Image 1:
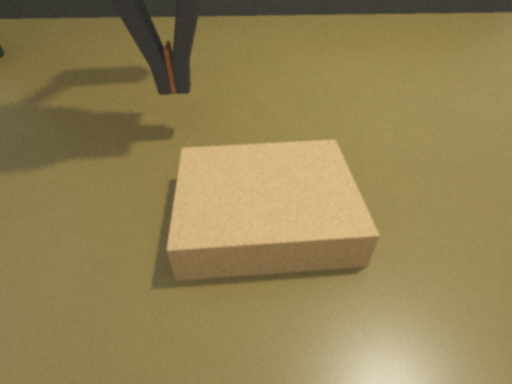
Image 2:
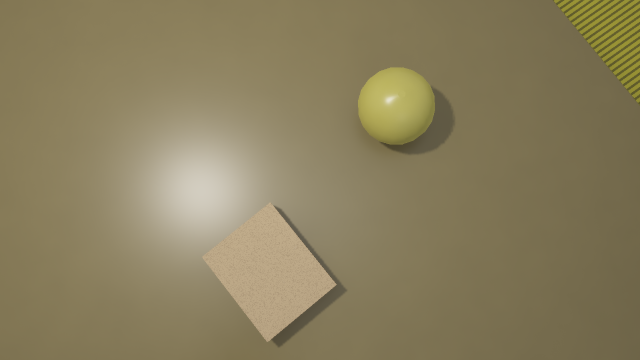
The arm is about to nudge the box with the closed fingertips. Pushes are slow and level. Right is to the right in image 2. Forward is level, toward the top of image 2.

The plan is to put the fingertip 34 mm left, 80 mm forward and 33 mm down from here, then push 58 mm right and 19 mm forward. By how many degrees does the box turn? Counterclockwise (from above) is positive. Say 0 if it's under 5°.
0
